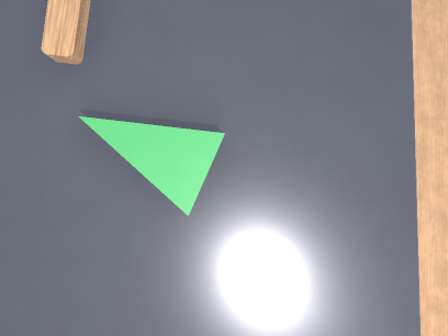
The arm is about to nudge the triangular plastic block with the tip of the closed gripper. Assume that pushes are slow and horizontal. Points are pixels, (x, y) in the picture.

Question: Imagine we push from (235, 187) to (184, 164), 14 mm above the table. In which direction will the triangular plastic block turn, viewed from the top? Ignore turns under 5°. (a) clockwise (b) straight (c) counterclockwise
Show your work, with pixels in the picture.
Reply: In the picture, it goes mostly left.
The center of mass is at (164, 154).
The push's line passes through the center of mass.
Pushing left, through the center of mass, slides it with almost no turn.
Answer: b
